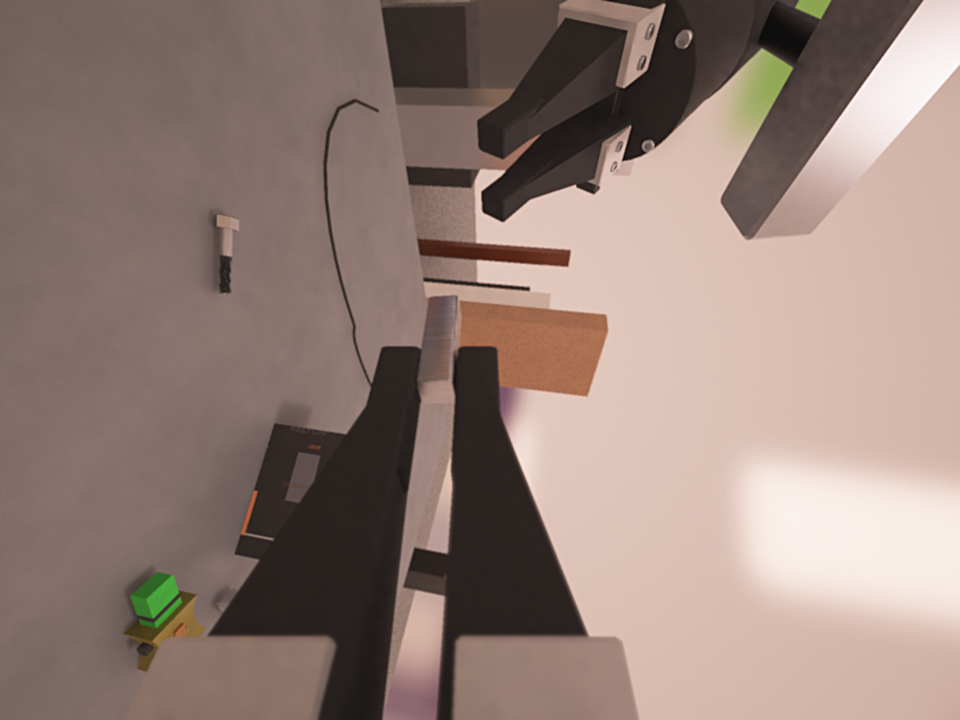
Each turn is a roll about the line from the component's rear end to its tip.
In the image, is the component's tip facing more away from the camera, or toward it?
away

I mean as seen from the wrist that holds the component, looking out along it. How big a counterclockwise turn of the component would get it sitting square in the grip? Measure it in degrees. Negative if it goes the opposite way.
-4.1

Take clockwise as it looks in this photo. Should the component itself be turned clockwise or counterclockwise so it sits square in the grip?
clockwise
